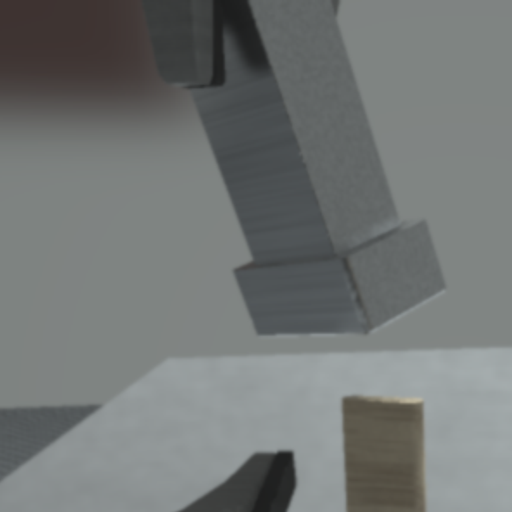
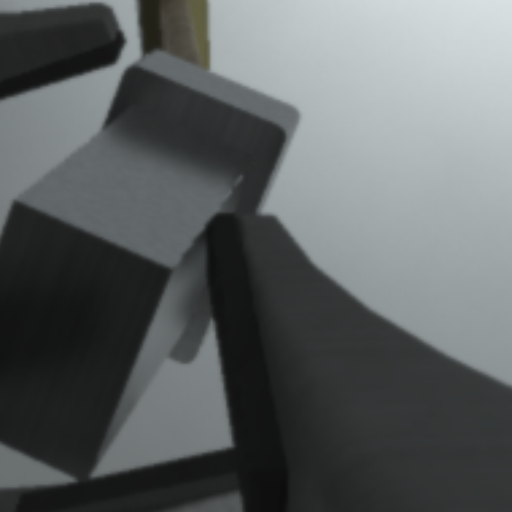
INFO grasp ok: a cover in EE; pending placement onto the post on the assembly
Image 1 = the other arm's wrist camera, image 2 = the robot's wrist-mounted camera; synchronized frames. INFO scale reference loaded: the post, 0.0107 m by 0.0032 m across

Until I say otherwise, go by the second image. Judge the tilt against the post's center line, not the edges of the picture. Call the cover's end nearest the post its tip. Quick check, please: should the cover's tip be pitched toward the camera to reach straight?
Yes

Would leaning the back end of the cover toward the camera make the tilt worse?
Yes

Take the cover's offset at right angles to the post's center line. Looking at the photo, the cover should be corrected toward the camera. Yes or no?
No

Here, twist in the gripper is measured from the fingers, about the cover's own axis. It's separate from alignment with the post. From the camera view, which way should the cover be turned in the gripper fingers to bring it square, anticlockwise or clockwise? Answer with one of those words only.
anticlockwise

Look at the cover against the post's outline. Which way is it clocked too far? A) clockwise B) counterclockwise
A

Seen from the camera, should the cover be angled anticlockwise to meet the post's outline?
Yes

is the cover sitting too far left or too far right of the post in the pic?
too far left

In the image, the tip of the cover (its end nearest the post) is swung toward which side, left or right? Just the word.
right

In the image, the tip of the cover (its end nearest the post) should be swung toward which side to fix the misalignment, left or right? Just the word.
left
